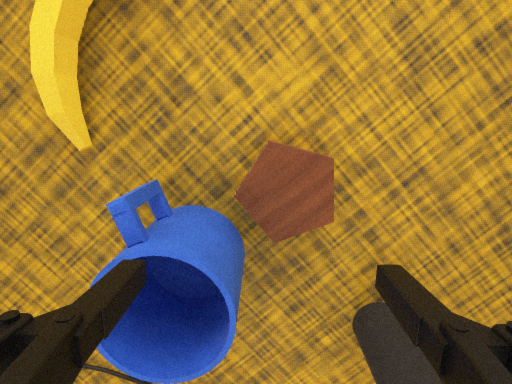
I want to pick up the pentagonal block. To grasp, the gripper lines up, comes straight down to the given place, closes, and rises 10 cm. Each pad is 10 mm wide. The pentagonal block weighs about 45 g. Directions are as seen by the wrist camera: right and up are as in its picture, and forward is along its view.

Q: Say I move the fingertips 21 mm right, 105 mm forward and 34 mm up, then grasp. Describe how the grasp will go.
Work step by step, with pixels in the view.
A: Open fingertips: (224, 189) and (348, 191)
Their height above the table: 15 mm
Way in: clear.
The fingers overlap it by 4 mm from their tips.
Width at the pads: 72 mm
Once gripped, the pads press on it head-on.
Weight: about 45 g
Center of mass: (287, 190), 3 mm horizontally from the middle of where it's gripped
The pads can hold that.
Answer: It's held firmly, and lifts cleanly.
